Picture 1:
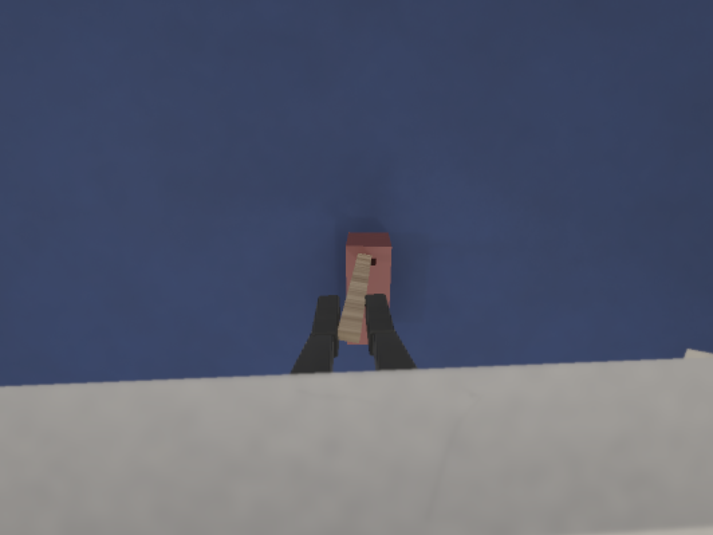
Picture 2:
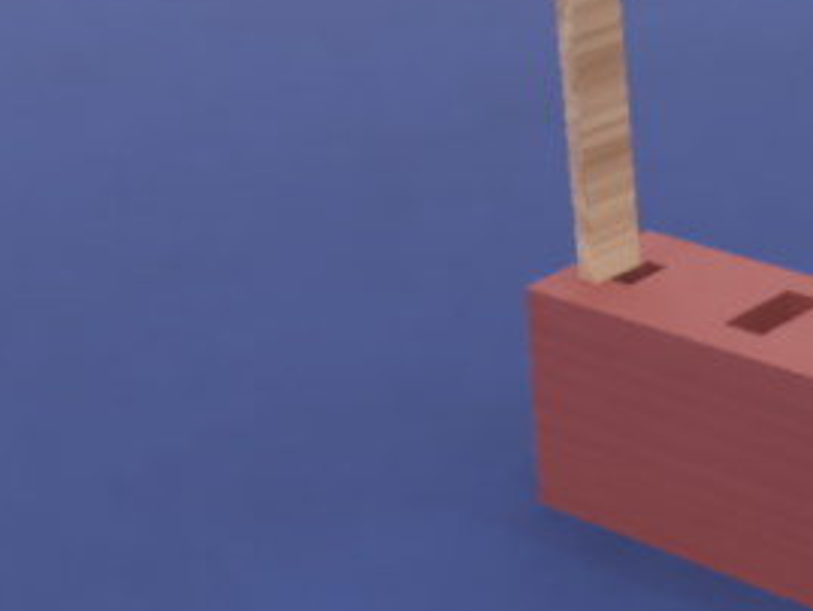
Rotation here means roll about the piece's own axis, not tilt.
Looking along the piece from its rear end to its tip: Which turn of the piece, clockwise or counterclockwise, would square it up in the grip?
counterclockwise

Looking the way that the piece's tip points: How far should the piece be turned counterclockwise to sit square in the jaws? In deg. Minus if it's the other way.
10

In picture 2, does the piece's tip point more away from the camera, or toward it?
away

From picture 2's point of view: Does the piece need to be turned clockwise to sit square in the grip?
no
